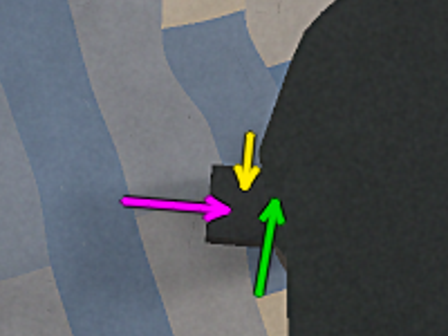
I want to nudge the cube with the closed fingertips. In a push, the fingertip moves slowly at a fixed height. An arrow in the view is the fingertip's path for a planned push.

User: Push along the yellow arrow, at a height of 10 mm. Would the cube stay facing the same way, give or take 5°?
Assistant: Yes.

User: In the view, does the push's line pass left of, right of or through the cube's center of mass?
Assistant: Through it

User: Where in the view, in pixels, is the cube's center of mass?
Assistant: (243, 208)

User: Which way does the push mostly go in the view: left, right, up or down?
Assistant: down

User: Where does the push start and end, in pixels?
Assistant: From (250, 135) to (245, 186)
